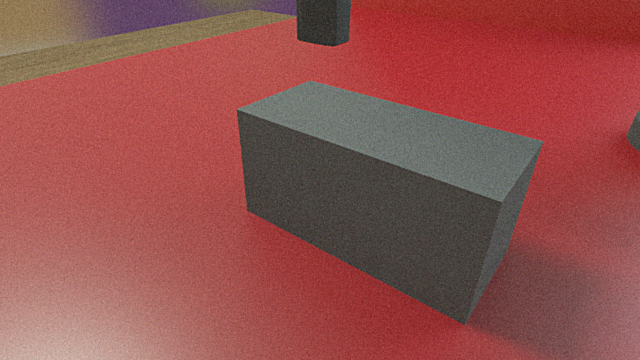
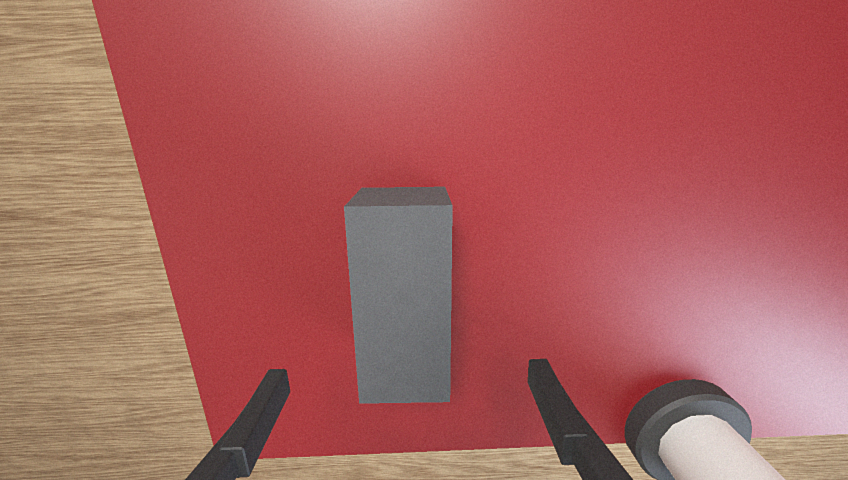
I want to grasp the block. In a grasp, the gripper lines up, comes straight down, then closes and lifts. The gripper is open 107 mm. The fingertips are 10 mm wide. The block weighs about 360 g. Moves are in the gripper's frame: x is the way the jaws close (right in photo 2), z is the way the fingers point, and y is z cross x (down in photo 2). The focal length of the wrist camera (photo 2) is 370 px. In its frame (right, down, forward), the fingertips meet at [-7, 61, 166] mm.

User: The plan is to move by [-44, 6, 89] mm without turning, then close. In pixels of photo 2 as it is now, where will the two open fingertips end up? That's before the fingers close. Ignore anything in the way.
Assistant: [270, 304] and [427, 298]

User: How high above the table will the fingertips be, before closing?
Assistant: 16 mm

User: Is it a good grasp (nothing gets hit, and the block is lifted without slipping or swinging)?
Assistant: No.
